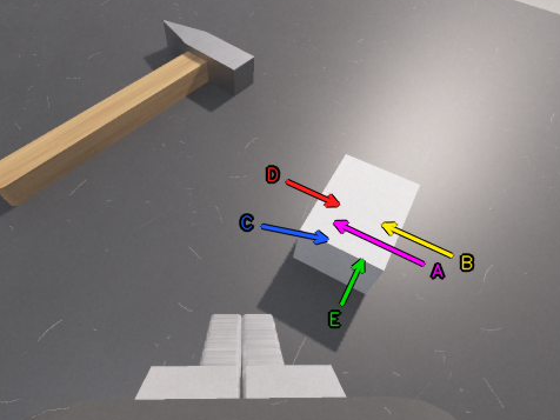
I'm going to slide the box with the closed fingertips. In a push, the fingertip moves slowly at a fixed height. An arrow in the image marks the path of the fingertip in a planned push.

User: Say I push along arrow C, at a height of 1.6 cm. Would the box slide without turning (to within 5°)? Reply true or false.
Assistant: false

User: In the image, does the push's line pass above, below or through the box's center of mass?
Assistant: Below it

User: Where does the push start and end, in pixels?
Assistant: From (262, 226) to (325, 239)
